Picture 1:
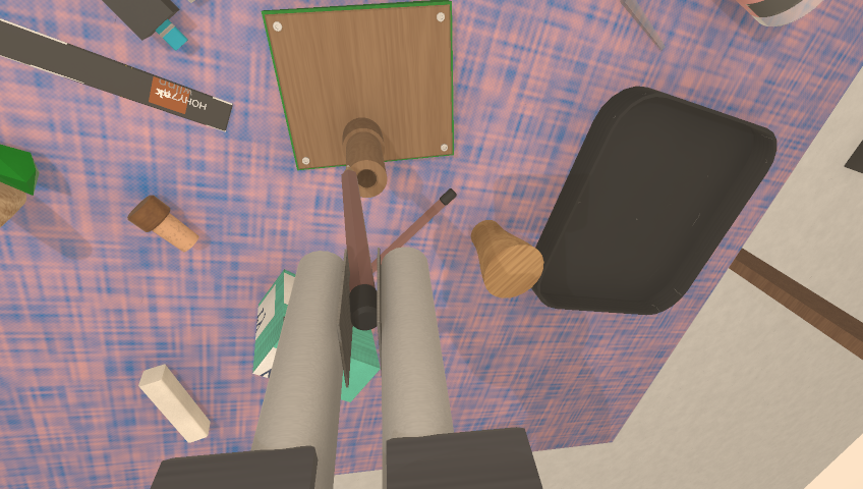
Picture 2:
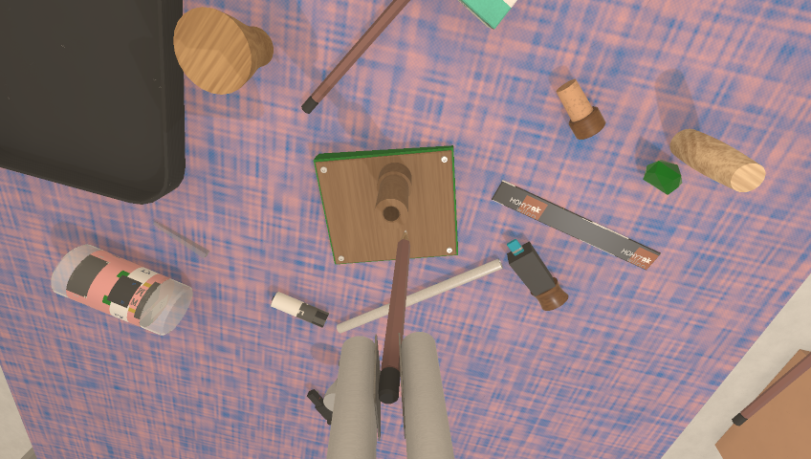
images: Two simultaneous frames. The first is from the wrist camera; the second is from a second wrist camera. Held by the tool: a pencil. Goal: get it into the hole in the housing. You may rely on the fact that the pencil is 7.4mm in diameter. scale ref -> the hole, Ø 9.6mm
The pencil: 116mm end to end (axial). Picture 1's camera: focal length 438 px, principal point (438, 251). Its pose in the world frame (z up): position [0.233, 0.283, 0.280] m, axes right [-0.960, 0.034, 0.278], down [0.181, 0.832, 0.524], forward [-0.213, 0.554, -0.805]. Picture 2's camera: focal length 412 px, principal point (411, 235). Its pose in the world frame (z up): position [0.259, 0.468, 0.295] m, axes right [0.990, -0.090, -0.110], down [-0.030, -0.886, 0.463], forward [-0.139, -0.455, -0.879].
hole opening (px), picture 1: (366, 179)
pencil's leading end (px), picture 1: (348, 165)
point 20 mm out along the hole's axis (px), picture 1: (368, 197)
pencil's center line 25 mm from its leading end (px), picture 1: (350, 185)
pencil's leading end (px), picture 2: (405, 230)
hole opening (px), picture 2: (391, 214)
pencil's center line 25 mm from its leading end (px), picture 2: (403, 254)
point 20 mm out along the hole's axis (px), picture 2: (389, 229)
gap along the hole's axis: 3.9 mm
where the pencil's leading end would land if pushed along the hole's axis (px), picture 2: (405, 227)
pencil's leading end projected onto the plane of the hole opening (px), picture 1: (348, 162)
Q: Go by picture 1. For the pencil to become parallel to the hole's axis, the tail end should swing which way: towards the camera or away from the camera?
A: away
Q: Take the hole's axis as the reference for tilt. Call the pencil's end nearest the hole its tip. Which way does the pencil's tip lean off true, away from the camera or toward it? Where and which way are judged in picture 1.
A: Away
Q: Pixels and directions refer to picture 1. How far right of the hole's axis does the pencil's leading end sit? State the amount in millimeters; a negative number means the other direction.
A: -8.5
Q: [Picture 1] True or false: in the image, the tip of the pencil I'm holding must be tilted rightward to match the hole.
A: True
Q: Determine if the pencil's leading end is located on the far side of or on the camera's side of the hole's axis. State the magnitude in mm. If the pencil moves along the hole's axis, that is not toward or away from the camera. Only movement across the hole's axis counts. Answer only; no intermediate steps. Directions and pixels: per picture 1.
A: 8.8 mm to the camera's side
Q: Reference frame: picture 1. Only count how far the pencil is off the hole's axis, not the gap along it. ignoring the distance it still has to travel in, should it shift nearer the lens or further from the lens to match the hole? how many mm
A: further from the lens, 8.8 mm
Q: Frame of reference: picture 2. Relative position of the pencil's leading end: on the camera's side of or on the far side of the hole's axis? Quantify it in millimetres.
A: 7.9 mm to the far side
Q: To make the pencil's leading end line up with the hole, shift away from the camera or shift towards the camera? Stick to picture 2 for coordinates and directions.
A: towards
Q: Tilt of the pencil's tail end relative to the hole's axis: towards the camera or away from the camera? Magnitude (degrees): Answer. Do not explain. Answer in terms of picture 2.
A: 3° away
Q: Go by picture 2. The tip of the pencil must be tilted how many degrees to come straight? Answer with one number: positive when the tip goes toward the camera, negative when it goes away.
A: -3°
